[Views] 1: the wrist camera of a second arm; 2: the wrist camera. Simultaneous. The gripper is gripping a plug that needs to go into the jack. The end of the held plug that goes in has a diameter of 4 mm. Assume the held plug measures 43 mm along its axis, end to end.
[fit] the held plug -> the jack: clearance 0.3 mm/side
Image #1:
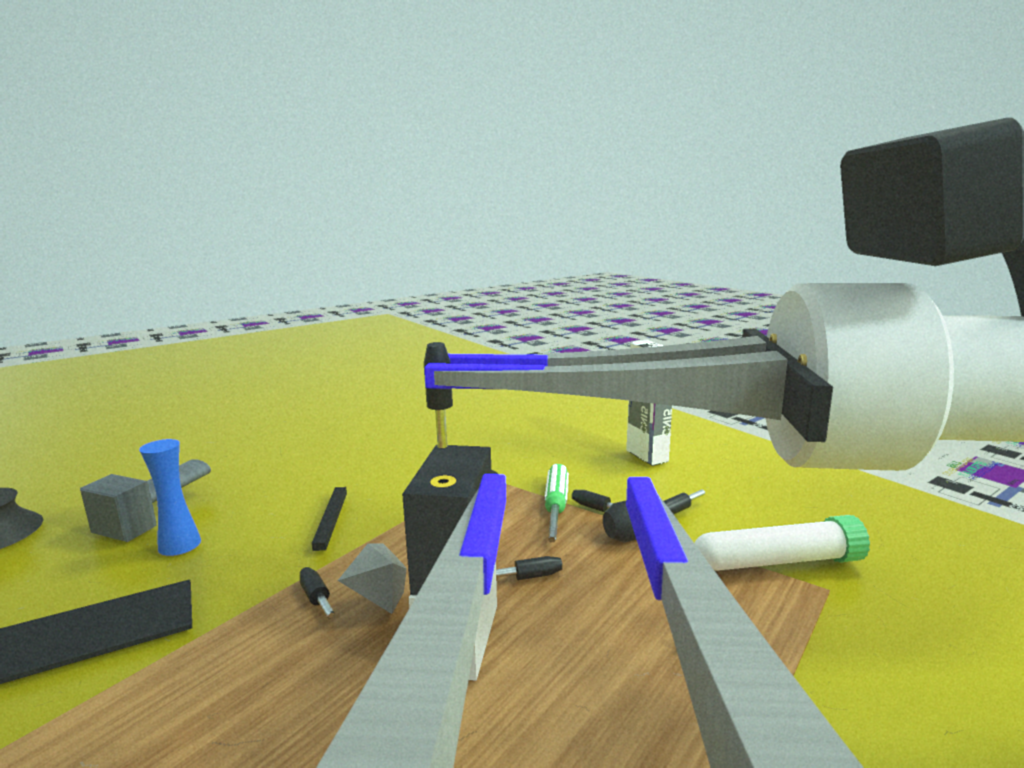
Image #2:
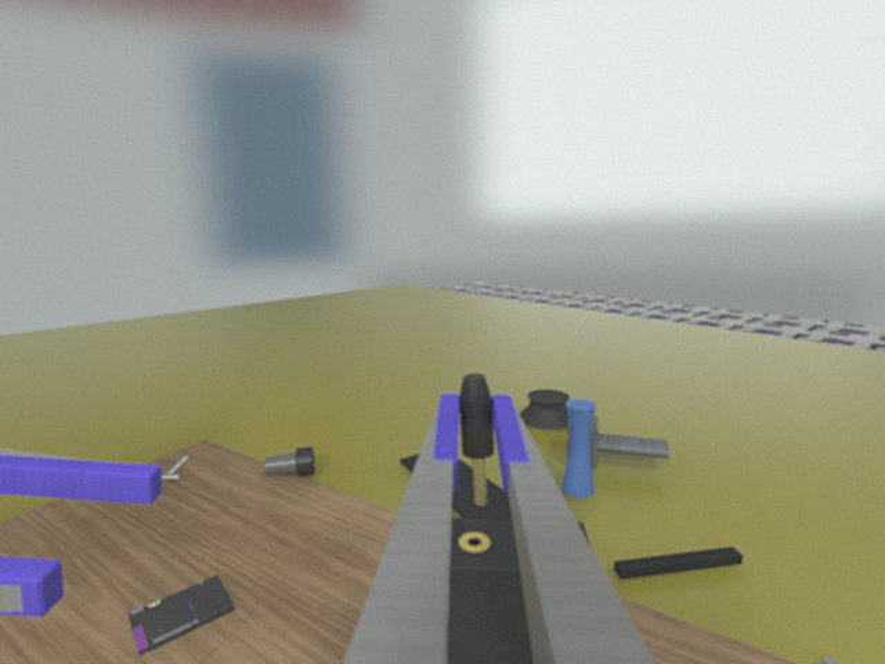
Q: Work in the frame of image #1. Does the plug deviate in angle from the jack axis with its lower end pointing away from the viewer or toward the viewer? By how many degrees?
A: 2° away
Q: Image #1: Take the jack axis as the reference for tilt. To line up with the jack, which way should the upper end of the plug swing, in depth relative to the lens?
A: Away from the lens
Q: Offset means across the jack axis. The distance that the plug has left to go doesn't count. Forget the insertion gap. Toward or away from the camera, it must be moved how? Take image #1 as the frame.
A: Toward the camera
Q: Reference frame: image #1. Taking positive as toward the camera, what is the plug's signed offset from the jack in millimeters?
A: -2 mm
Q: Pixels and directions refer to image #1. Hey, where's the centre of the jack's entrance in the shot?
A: (443, 481)
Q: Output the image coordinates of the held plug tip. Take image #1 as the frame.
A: (442, 447)
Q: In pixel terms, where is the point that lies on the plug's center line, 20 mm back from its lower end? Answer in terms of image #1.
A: (439, 400)
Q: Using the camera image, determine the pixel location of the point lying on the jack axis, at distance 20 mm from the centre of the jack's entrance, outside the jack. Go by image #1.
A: (440, 434)
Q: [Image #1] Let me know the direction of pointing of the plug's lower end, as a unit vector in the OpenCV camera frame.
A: [0.02, 0.94, 0.34]
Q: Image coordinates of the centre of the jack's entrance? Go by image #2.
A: (474, 541)
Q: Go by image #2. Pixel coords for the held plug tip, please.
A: (481, 503)
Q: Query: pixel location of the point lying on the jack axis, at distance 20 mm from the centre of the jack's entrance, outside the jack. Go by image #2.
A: (473, 486)
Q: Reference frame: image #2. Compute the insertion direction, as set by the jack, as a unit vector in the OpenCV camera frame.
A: [0.03, 0.98, 0.20]
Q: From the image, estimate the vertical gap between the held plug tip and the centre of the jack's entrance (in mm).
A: 14
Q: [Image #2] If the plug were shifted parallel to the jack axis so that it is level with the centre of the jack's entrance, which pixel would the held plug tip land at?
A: (481, 542)
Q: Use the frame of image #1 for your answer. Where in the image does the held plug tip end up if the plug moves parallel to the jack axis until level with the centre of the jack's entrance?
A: (444, 478)
